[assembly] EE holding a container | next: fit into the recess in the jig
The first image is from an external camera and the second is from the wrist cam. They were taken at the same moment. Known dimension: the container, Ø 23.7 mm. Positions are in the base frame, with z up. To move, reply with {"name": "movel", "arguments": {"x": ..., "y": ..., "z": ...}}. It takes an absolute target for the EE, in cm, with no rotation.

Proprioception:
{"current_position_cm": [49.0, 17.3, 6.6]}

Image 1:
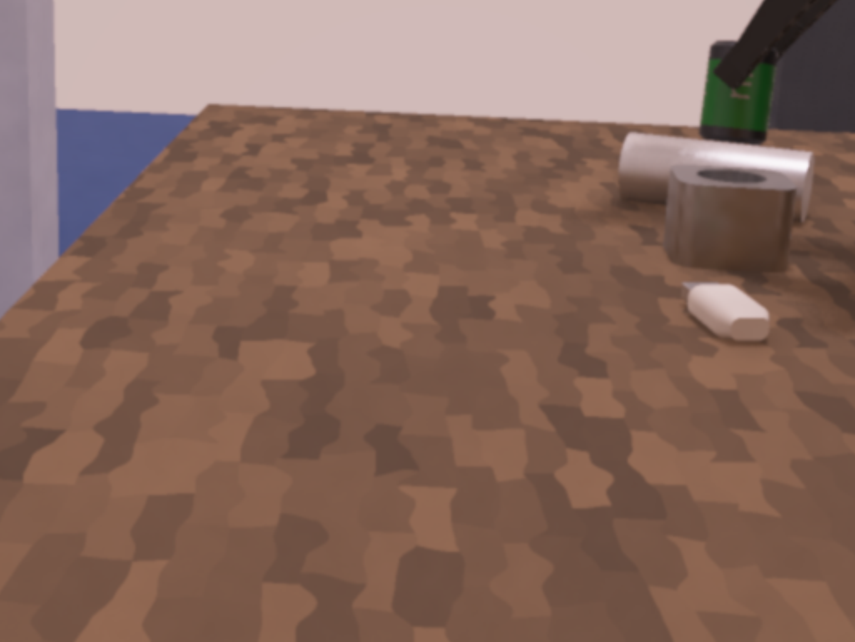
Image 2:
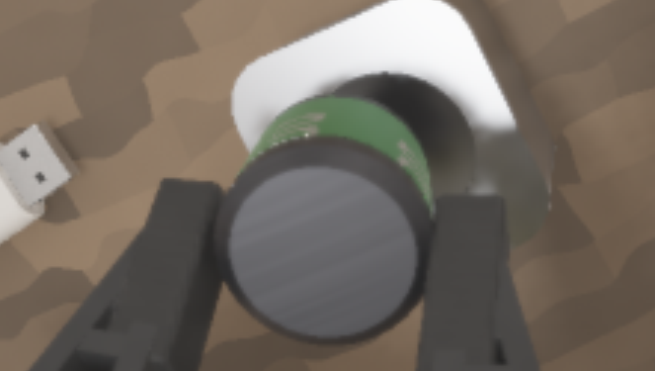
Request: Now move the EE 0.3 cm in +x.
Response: {"name": "movel", "arguments": {"x": 49.3, "y": 17.3, "z": 6.6}}
